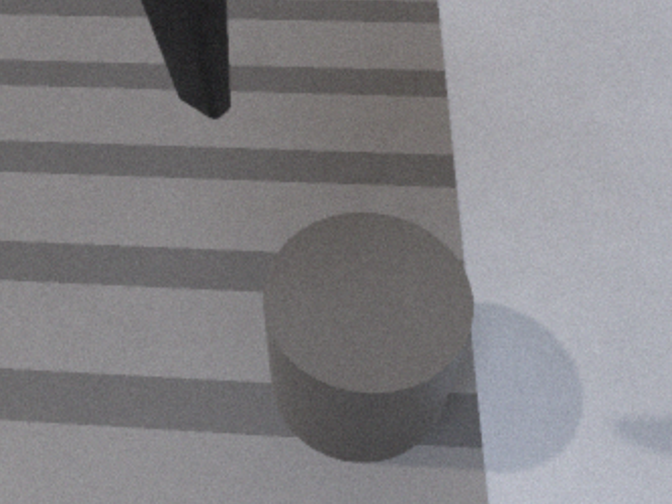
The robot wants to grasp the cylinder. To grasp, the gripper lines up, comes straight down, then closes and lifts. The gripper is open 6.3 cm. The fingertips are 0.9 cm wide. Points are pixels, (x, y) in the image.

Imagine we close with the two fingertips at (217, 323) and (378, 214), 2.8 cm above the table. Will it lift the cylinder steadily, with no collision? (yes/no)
no
